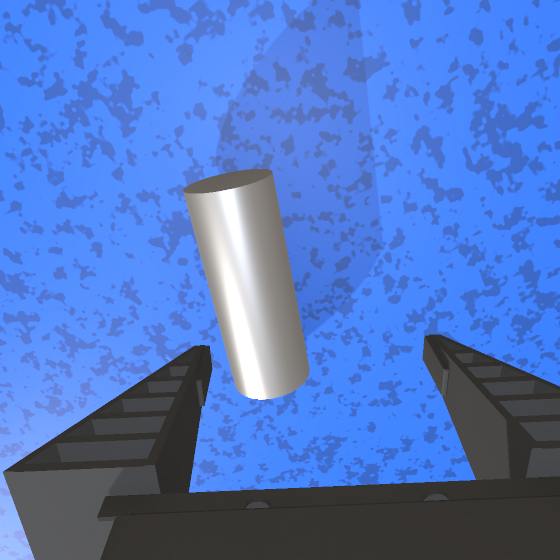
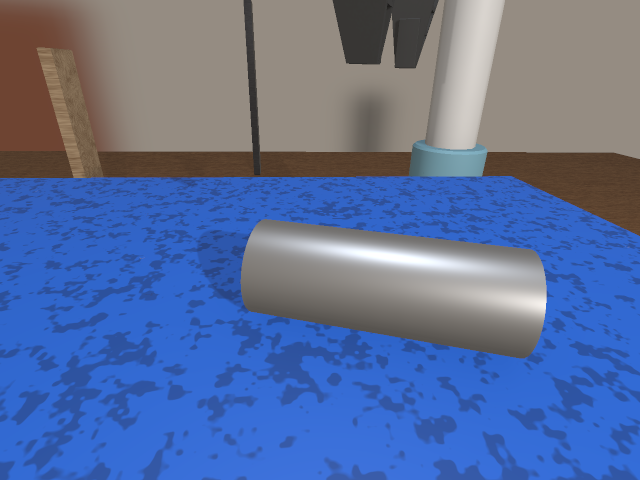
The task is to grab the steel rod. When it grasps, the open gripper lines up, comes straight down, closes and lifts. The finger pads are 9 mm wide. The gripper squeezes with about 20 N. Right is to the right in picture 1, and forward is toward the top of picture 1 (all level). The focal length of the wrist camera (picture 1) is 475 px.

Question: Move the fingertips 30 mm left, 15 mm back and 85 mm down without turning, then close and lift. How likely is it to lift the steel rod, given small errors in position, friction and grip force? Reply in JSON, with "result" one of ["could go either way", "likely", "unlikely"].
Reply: {"result": "could go either way"}

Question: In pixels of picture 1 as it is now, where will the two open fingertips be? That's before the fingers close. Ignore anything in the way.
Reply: [175, 291] and [314, 284]

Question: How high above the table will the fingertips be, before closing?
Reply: 17 mm

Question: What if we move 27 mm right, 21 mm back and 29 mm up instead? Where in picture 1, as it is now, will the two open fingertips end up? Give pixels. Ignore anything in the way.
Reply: [295, 467] and [534, 457]

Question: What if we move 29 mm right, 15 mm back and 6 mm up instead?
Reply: [296, 404] and [506, 394]

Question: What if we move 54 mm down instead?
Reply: [226, 290] and [387, 282]

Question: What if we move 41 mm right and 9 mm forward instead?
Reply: [333, 332] and [549, 322]
